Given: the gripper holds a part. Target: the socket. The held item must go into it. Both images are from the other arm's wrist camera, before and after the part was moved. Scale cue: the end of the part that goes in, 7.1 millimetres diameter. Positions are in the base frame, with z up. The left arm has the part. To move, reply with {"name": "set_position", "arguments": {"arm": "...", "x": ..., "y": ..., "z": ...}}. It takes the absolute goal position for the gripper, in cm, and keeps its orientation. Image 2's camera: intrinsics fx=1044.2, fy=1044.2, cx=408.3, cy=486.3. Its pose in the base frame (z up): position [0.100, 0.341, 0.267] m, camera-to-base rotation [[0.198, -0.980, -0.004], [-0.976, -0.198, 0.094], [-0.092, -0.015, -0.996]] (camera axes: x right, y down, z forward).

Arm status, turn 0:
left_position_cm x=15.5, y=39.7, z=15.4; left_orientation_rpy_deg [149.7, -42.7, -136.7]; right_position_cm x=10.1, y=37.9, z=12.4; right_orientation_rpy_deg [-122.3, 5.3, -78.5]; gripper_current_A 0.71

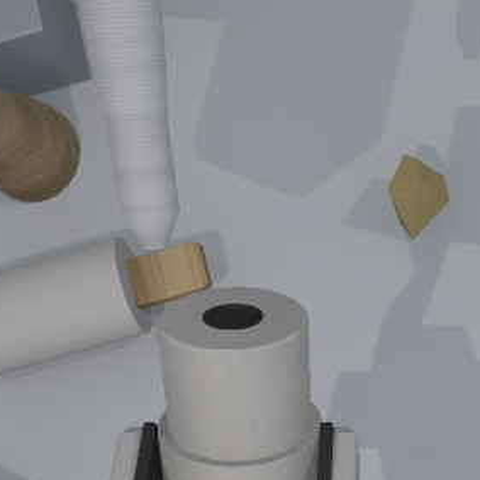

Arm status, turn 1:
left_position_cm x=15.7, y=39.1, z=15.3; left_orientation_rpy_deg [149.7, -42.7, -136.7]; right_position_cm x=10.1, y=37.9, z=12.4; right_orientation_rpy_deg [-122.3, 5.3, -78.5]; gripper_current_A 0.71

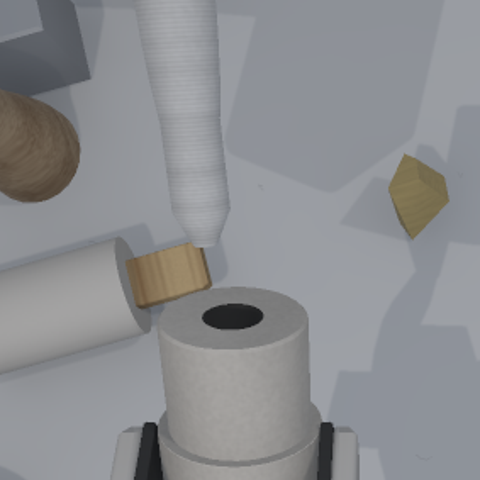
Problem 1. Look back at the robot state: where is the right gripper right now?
x=10.1, y=37.9, z=12.4
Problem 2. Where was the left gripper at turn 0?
x=15.5, y=39.7, z=15.4
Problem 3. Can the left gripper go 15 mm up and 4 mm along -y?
{"name": "set_position", "arguments": {"arm": "left", "x": 15.7, "y": 38.7, "z": 16.8}}
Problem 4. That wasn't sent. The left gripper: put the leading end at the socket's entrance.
{"name": "set_position", "arguments": {"arm": "left", "x": 15.0, "y": 38.7, "z": 14.8}}
